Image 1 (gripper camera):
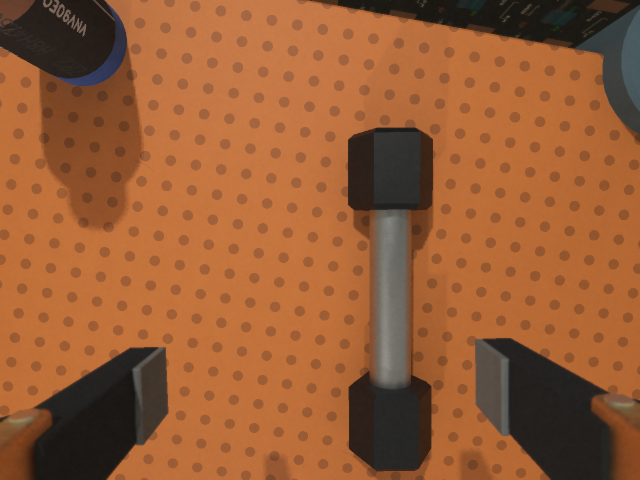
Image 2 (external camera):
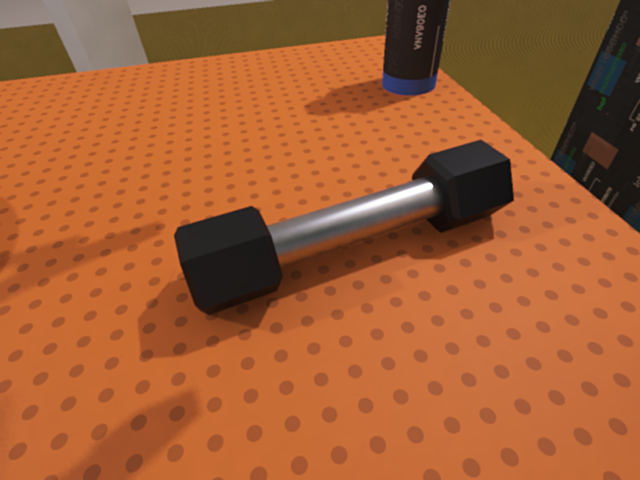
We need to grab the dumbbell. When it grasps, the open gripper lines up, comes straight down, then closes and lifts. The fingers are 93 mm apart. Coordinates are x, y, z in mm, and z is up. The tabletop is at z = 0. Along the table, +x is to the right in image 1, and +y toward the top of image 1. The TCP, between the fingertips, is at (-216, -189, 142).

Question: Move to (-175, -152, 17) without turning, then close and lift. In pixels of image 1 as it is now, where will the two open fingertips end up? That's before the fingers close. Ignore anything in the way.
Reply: (310, 238) and (469, 235)

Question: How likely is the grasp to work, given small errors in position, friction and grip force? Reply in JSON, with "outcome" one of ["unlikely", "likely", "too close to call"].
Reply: {"outcome": "too close to call"}
